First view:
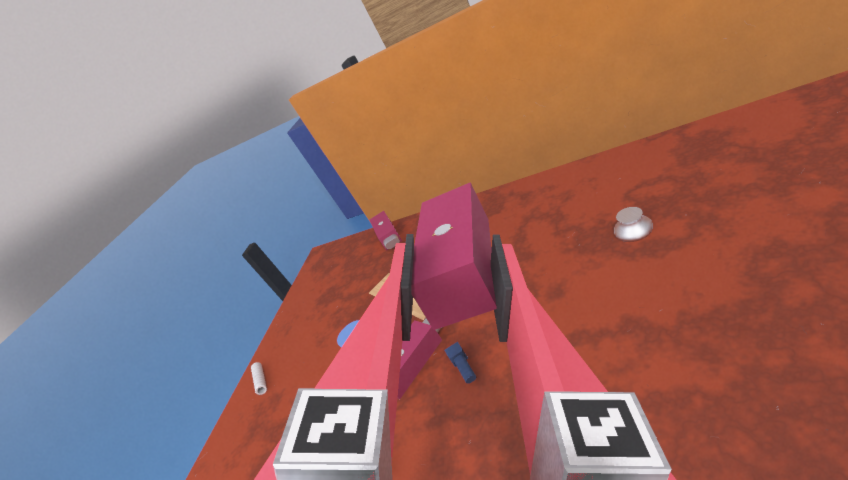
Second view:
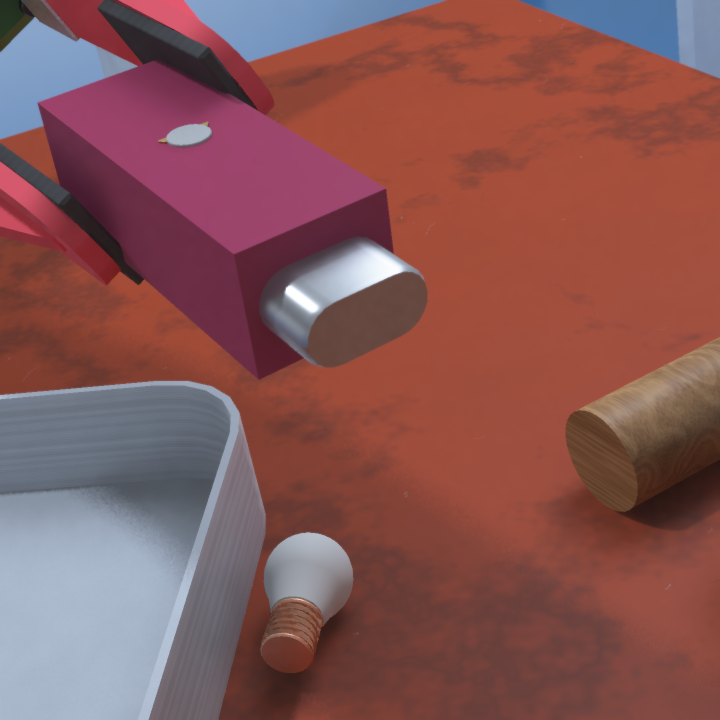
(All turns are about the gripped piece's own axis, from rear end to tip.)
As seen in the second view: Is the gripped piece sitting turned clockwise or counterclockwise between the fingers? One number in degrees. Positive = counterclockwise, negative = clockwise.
-26
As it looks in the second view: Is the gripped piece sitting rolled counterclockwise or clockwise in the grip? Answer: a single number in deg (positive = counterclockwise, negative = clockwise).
-26
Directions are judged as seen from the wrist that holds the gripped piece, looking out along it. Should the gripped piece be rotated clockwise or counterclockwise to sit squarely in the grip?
clockwise
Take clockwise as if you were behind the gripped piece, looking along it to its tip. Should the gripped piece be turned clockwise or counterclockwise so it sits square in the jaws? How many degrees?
clockwise, 26°
